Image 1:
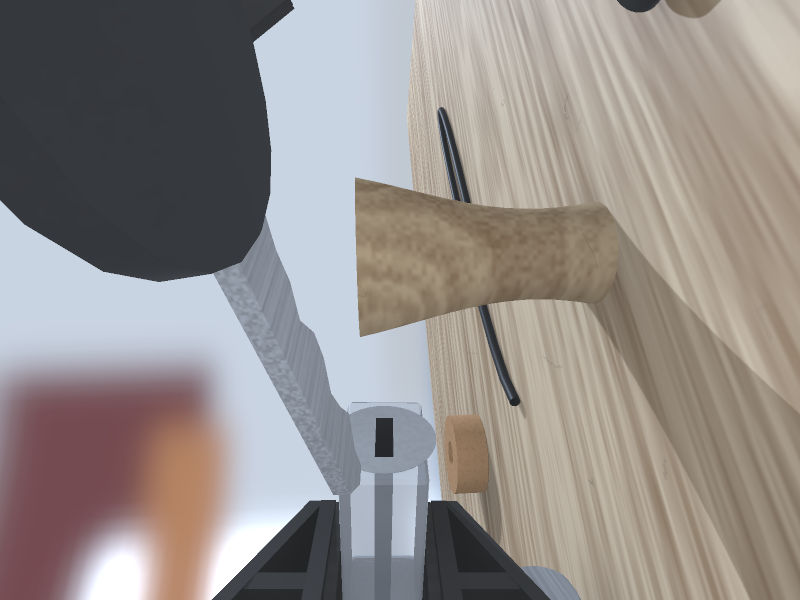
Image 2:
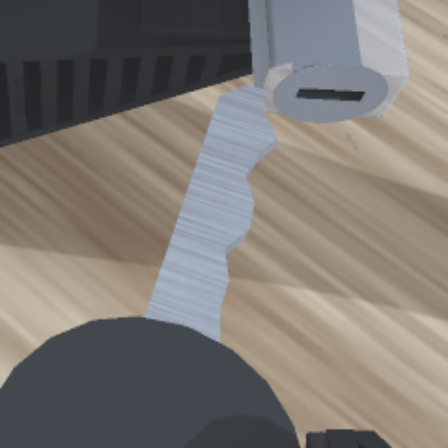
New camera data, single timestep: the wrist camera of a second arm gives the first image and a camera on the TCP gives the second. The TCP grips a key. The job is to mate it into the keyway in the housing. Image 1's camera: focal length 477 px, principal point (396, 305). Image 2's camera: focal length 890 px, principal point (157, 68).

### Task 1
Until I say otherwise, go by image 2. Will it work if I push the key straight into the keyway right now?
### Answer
No. Swing the key's rear end 13° to the right and 16° further from the camera, pivoting on its tip. Turn it 2° anticlockwise, as seen from its rear end. Shift the key 8 mm to the right and 6 mm further from the camera. Then push it straight in.
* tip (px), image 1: (352, 475)
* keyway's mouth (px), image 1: (384, 436)
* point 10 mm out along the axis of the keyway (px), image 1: (385, 369)
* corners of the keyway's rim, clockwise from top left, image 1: (376, 418), (392, 418), (393, 457), (374, 457)
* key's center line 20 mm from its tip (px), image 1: (293, 348)
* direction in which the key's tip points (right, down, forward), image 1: [0.18, 0.75, 0.64]
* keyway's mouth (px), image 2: (330, 94)
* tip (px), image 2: (255, 93)
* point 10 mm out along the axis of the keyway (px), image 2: (339, 172)
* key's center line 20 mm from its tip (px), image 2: (212, 235)
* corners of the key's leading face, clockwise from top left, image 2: (247, 84), (266, 90), (262, 101), (243, 95)
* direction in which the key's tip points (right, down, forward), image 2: [0.28, -0.66, 0.70]
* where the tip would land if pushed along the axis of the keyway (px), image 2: (254, 74)
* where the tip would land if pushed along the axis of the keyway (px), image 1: (352, 493)

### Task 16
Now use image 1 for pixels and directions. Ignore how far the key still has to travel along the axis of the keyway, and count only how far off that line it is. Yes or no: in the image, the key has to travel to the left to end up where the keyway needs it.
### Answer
No
